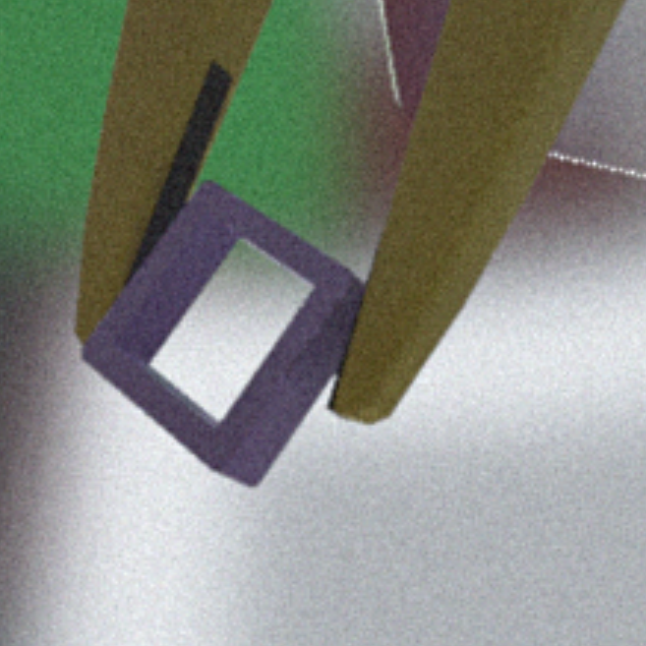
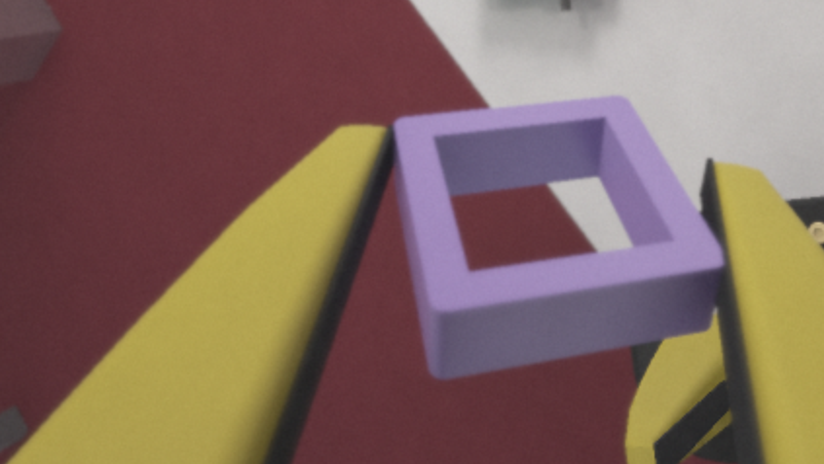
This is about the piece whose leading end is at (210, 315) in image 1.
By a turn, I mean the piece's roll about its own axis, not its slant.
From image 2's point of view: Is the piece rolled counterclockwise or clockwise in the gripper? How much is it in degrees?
Counterclockwise, 19°
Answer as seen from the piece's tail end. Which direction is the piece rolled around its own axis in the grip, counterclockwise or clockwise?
Counterclockwise
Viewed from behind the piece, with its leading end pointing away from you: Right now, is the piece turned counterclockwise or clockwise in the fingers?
Counterclockwise
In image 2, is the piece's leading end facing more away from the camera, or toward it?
Away
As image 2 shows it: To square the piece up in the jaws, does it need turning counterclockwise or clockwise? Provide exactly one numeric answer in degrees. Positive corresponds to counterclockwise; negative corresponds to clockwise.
-19
